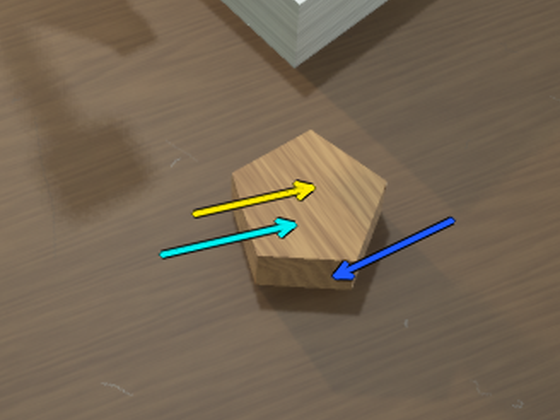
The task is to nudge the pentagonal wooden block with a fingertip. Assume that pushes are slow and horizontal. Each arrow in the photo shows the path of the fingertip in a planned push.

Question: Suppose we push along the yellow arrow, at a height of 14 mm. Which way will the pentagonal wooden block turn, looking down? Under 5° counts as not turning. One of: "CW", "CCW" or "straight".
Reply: CW

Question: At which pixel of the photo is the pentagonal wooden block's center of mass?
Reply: (306, 214)

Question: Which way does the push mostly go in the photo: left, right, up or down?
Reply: right

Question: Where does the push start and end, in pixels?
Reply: From (195, 213) to (311, 187)
